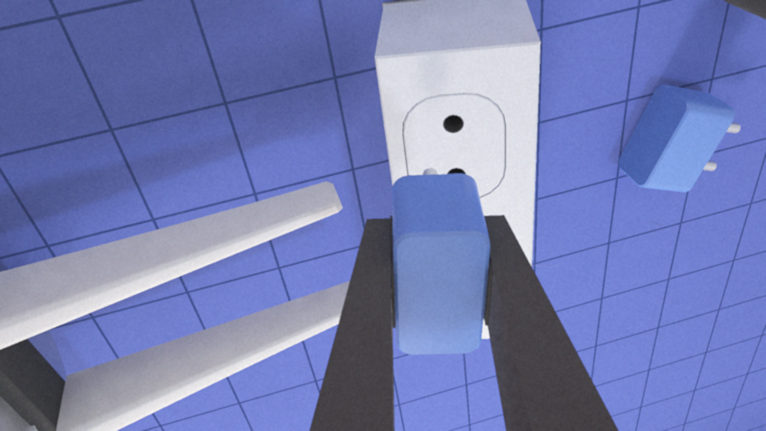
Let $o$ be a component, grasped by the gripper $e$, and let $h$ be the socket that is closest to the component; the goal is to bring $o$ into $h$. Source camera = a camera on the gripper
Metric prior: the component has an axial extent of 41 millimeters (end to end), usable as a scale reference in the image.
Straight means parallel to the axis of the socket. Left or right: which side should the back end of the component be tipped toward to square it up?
Left
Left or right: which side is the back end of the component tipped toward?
Right
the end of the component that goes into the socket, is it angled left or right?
left
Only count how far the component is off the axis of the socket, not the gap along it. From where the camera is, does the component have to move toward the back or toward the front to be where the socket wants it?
front
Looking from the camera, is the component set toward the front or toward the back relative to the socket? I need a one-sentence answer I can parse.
It is set toward the back.
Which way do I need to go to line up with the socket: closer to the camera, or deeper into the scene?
Closer to the camera.
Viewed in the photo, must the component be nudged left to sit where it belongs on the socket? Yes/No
No
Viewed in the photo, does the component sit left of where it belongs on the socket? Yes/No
Yes
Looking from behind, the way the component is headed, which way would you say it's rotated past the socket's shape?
Clockwise.
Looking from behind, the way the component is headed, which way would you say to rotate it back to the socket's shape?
Counterclockwise.
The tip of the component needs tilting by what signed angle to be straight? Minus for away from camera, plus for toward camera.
+2°
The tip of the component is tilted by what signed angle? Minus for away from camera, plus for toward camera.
-2°
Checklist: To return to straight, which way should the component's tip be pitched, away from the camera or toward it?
The tip should be pitched 2° toward the camera.
